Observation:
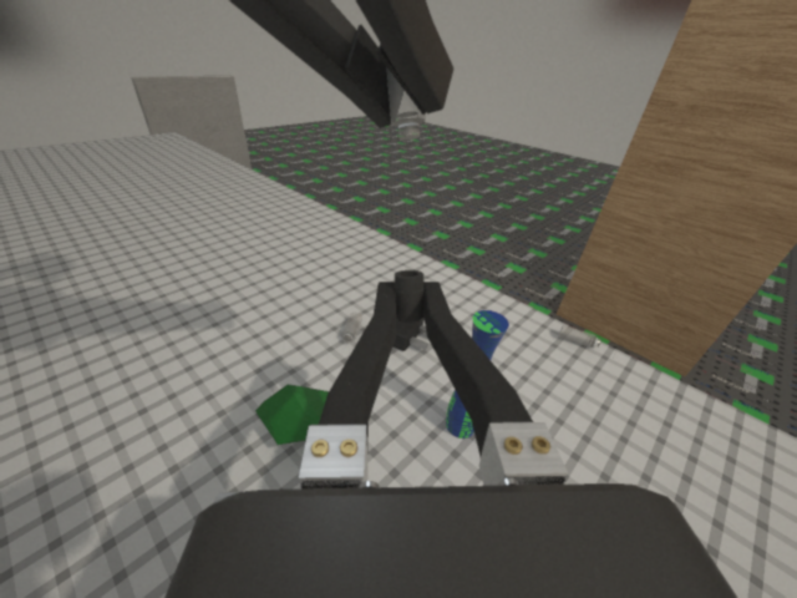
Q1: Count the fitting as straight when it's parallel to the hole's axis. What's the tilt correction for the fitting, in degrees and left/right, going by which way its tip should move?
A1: 4° left
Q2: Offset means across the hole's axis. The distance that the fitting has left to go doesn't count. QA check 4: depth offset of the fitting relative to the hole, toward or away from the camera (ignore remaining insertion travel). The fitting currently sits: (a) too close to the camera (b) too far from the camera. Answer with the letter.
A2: a
